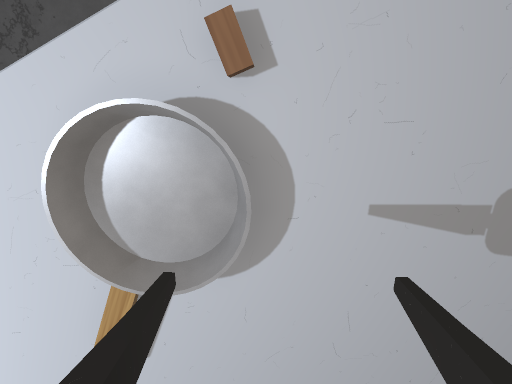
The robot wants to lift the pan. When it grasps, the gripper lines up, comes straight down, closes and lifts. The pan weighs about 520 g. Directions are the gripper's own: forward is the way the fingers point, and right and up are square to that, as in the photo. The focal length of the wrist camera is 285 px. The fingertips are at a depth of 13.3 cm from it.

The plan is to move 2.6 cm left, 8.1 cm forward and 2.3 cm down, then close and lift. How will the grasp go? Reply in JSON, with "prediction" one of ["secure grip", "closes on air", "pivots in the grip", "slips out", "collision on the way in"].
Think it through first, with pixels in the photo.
Open fingertips: (175, 239) and (308, 242)
Their height above the table: 4.3 cm
Way in: clear.
Between the pads: nothing. They close 0.6 cm short of it.
Answer: {"prediction": "closes on air"}
